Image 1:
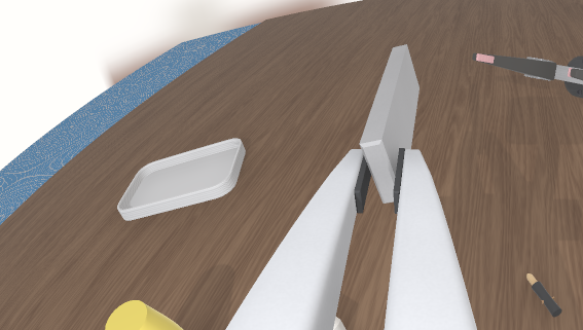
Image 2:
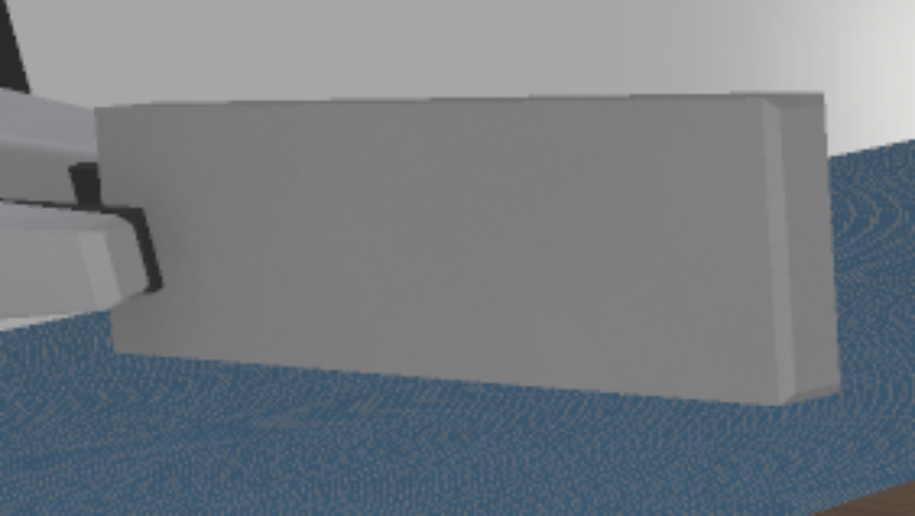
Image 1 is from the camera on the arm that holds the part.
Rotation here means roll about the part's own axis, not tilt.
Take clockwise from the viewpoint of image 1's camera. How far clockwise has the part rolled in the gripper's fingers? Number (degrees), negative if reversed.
-14
